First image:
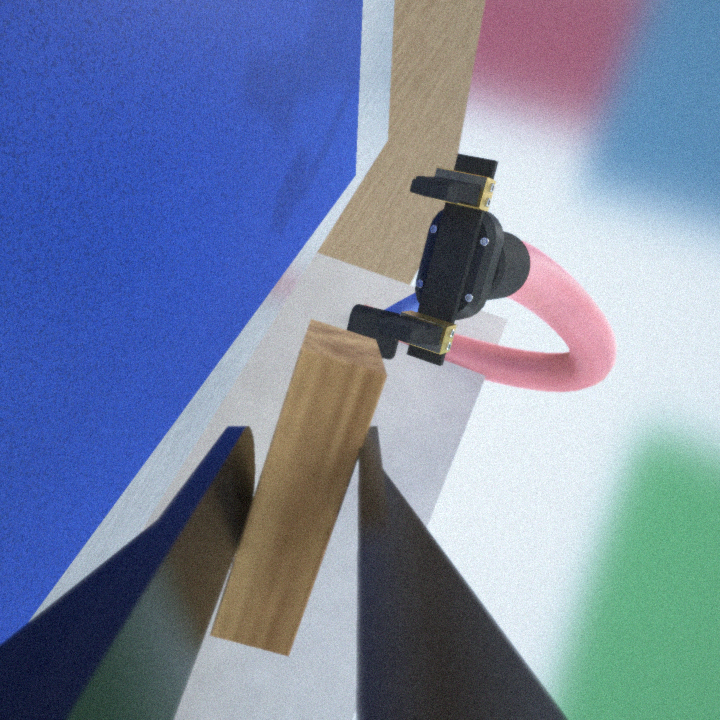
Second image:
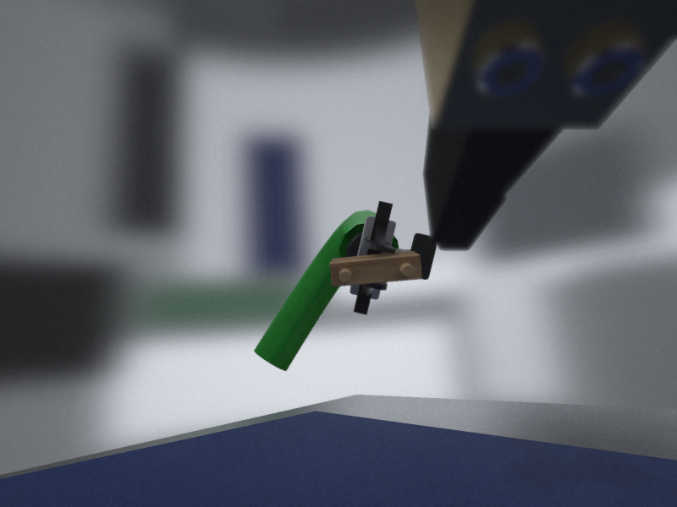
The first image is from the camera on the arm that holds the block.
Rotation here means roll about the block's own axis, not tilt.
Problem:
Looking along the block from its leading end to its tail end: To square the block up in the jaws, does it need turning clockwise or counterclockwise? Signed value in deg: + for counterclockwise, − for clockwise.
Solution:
-18
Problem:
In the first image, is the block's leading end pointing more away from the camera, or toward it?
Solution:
Away
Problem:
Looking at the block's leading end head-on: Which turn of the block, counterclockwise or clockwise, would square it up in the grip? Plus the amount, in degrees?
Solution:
18° clockwise
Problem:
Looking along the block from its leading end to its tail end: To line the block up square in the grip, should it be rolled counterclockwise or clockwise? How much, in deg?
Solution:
18° clockwise
